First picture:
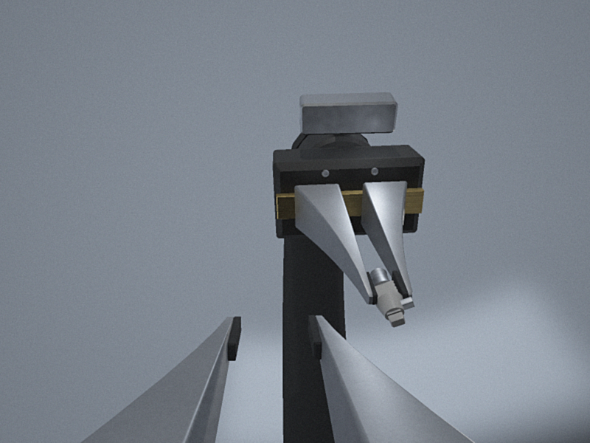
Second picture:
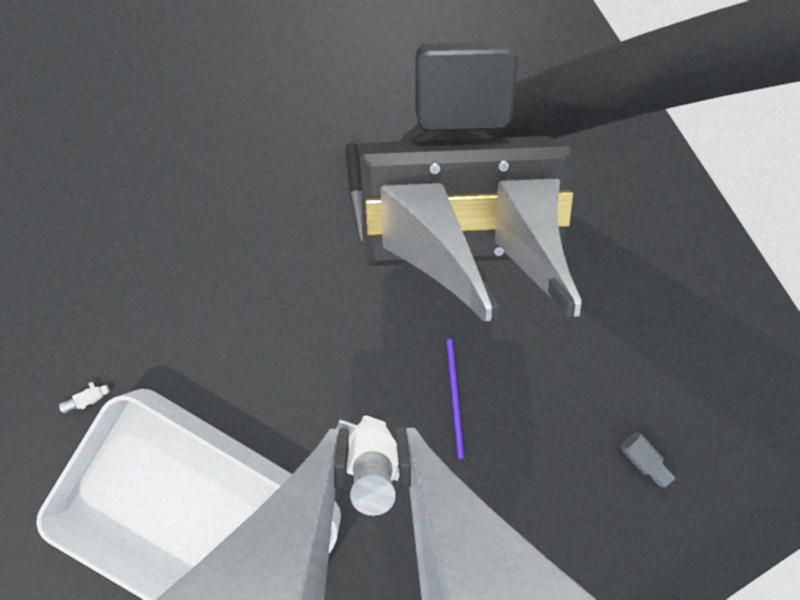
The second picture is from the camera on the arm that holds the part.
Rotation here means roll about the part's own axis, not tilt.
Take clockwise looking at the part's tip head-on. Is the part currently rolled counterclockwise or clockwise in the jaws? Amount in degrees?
Counterclockwise, 20°
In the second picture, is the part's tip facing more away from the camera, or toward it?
Away
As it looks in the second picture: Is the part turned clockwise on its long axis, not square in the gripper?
Yes
